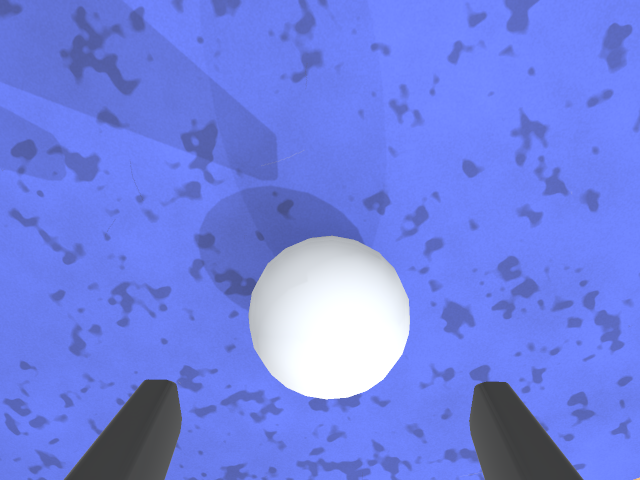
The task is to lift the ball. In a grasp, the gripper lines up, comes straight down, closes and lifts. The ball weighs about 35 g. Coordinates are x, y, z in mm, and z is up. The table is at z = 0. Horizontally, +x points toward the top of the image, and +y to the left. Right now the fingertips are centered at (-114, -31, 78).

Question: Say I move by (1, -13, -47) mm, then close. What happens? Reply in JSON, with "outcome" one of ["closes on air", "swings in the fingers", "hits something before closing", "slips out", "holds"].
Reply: {"outcome": "hits something before closing"}

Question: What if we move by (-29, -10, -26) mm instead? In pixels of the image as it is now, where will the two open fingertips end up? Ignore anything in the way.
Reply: (257, 420) and (468, 422)

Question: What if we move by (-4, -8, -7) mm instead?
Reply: (230, 393) and (501, 395)

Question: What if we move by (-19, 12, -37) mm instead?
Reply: (180, 360) and (381, 362)
